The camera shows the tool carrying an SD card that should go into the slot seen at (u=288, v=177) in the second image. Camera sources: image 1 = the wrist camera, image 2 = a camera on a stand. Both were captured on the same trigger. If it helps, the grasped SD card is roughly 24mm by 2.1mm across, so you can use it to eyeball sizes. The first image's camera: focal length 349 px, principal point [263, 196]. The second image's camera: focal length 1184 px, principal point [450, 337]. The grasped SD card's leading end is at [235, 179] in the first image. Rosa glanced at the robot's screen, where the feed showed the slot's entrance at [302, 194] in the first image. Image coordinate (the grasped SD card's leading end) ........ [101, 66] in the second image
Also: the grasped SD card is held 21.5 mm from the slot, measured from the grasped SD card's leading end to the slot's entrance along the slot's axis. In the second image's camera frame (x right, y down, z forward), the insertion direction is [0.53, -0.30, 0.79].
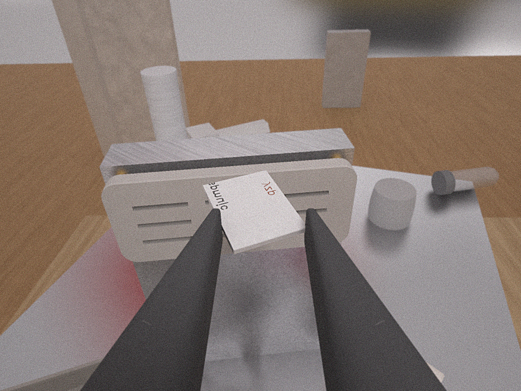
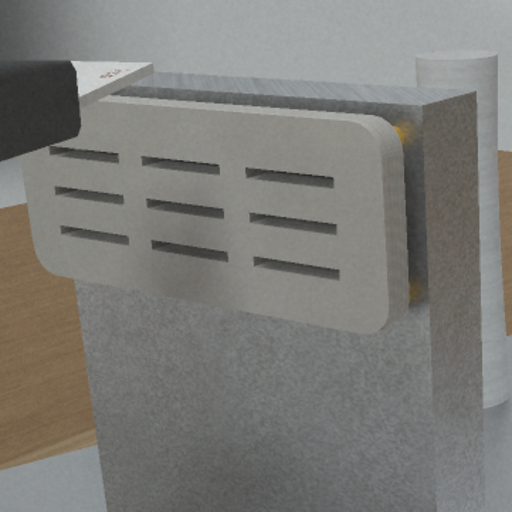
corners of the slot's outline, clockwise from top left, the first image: [276, 194], [328, 190], [328, 194], [276, 199]
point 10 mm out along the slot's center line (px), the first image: [306, 208]
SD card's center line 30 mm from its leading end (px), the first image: [269, 236]
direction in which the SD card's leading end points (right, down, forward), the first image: [-0.40, -0.60, 0.69]
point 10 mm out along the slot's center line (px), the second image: [258, 187]
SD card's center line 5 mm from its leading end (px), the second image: [88, 72]
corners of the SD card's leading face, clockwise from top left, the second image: [48, 60], [153, 62], [154, 72], [50, 70]
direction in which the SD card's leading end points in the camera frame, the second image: [0.25, -0.42, 0.87]
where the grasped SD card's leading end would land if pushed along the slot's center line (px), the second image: [175, 54]
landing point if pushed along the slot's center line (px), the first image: [233, 151]
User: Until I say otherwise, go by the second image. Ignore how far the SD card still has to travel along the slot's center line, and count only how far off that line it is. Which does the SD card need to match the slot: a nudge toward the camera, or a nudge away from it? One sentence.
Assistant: It needs a nudge toward the camera.
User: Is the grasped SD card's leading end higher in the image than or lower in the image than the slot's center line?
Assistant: higher
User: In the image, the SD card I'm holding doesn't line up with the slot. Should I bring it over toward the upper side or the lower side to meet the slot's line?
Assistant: lower
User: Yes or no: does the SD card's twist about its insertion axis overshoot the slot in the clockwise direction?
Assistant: Yes
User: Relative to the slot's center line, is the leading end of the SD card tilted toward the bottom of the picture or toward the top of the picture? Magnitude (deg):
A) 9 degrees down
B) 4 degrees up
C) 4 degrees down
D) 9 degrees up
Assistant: D
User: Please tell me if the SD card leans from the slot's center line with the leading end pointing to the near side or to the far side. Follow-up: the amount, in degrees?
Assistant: far side, 16 degrees
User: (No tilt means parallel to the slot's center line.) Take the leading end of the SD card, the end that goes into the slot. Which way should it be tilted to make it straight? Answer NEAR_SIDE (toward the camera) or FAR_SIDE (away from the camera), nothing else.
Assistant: NEAR_SIDE
